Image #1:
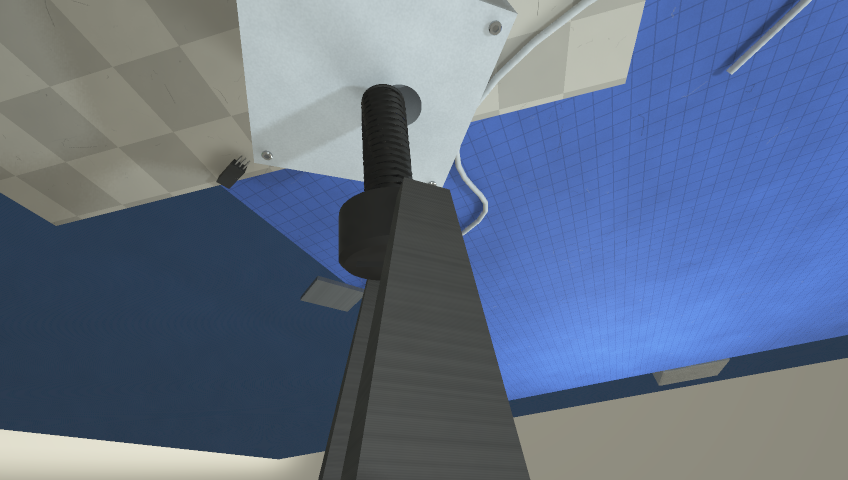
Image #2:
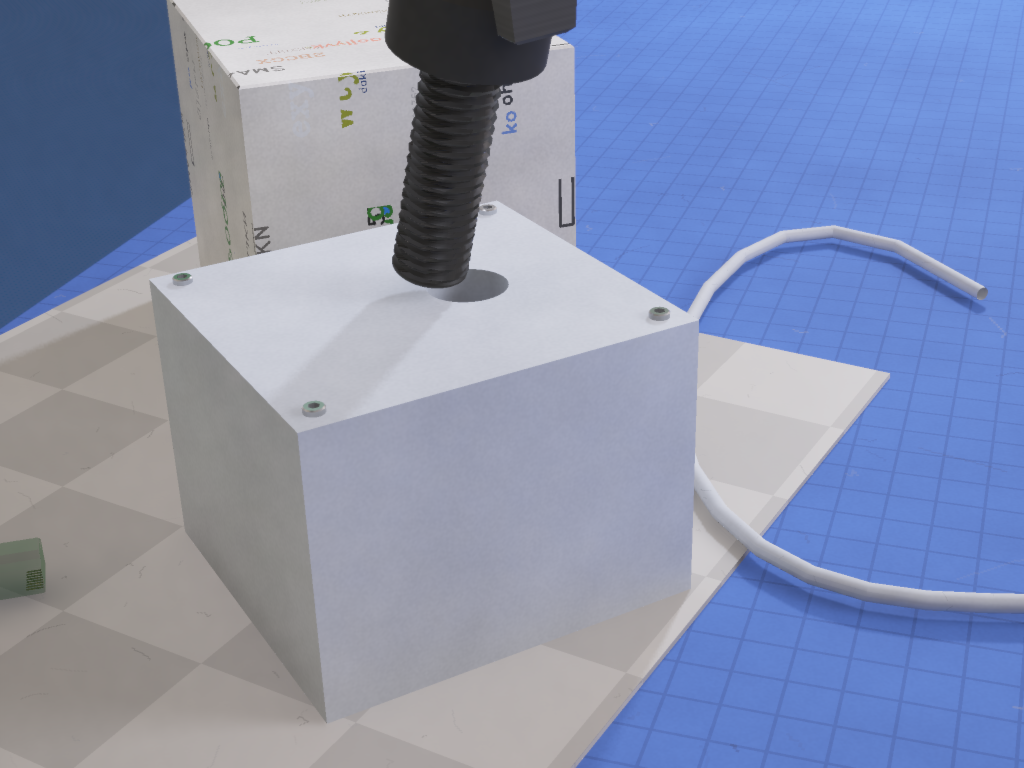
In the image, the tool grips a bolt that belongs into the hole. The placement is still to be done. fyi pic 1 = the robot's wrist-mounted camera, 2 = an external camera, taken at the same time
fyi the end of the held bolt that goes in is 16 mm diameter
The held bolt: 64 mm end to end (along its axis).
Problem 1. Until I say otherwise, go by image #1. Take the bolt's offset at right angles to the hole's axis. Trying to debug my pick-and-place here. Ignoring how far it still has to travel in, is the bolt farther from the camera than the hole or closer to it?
Closer
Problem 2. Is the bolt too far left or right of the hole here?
left
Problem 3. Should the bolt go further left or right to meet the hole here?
right
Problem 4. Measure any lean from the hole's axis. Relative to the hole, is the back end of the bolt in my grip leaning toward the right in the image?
Yes
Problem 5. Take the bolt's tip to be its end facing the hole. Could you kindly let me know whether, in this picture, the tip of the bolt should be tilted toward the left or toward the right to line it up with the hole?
The tip should be tilted toward the right.
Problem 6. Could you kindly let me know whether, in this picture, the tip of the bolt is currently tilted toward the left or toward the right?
The tip is tilted toward the left.
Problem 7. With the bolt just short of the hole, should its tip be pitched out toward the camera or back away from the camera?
Back away from the camera
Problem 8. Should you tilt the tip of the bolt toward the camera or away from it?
away
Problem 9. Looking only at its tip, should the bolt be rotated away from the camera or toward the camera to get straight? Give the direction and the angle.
Away from the camera, 14°
